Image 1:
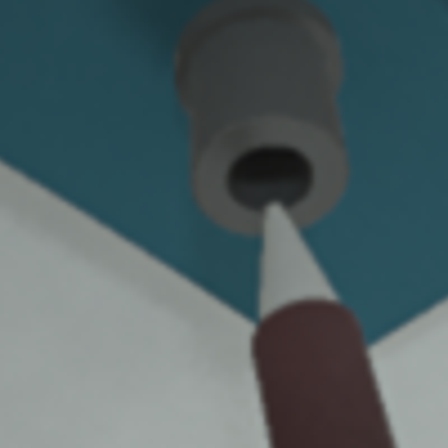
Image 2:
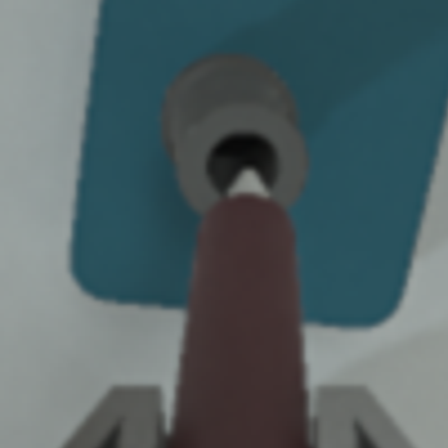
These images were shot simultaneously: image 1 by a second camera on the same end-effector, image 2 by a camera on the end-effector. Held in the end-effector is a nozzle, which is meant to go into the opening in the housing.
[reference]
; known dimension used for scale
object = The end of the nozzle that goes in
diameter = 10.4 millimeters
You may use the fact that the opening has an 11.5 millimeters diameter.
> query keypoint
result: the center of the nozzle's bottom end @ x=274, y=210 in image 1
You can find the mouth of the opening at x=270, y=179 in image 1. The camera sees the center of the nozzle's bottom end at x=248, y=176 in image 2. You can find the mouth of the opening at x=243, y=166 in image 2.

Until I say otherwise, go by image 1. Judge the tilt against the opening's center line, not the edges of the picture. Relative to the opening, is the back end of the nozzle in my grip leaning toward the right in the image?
Yes

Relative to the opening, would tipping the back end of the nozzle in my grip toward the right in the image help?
No

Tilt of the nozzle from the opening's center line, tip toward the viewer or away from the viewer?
away

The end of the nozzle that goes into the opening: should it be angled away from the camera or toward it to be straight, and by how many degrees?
Toward the camera, 5°
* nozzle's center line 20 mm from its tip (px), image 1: x=297, y=304
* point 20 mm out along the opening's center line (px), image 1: x=281, y=278
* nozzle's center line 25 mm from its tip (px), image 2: x=246, y=234
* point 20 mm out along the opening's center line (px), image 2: x=256, y=207
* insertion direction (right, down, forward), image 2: [-0.11, -0.52, 0.85]
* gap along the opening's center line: 6 mm
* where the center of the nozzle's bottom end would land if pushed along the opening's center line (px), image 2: x=244, y=164
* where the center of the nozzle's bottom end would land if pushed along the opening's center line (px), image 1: x=270, y=181
